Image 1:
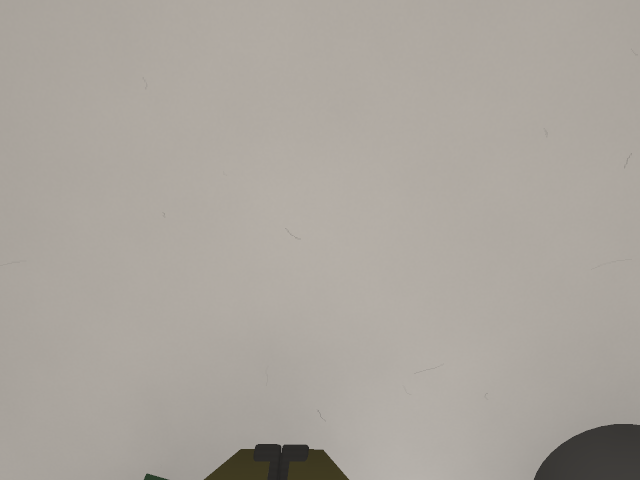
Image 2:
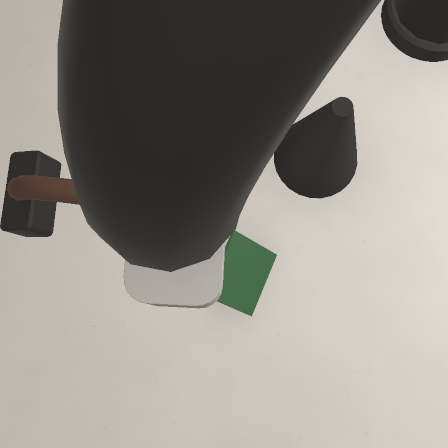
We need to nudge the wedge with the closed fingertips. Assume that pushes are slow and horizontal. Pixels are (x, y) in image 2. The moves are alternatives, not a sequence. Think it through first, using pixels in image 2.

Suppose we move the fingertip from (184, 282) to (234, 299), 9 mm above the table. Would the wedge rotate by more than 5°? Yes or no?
Center of mass: (235, 271)
Looking along the push, its line passes 21 mm right of the center of mass.
Pushing on the right turns it counterclockwise.
Answer: Yes

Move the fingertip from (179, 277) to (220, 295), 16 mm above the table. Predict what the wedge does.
Center of mass: (235, 271)
Looking along the push, its line passes 22 mm right of the center of mass.
Pushing on the right turns it counterclockwise.
Answer: It slides, and turns counterclockwise by about 25° (seen from above).

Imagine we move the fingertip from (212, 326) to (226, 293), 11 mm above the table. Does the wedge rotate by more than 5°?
Center of mass: (235, 271)
The line of the push goes through the center of mass.
That leaves almost no lever to turn it.
Answer: No.

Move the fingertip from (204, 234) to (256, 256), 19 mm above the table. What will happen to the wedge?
Center of mass: (235, 271)
Looking along the push, its line passes 17 mm left of the center of mass.
Pushing on the left turns it clockwise.
Answer: It slides, and turns clockwise by about 40° (seen from above).

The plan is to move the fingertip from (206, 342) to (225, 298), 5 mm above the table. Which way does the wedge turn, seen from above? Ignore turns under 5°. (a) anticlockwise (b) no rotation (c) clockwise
Center of mass: (235, 271)
The line of the push goes through the center of mass.
That leaves almost no lever to turn it.
Answer: b
